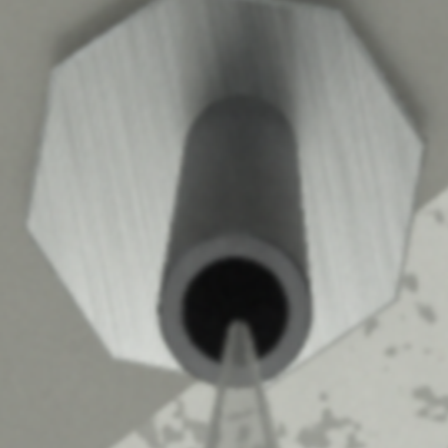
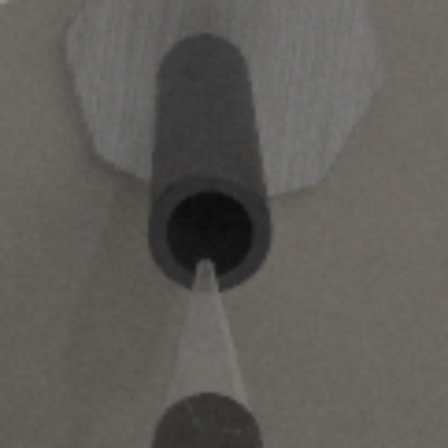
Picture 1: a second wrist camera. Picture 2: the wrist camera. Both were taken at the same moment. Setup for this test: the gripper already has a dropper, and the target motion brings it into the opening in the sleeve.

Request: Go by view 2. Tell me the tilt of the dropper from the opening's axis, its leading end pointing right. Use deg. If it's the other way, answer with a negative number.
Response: 0

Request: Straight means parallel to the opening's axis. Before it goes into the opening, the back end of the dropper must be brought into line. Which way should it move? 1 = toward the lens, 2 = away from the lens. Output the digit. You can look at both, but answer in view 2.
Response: 2

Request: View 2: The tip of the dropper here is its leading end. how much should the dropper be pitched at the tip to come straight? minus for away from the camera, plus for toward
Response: +2°
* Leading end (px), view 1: (238, 332)
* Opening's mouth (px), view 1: (235, 311)
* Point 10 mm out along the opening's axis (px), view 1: (233, 352)
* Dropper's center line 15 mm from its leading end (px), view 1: (240, 409)
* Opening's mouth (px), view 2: (209, 233)
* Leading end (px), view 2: (205, 266)
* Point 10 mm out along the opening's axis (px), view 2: (211, 273)
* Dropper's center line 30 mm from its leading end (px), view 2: (207, 410)
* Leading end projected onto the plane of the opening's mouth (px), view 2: (204, 237)
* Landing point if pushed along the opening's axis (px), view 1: (239, 303)
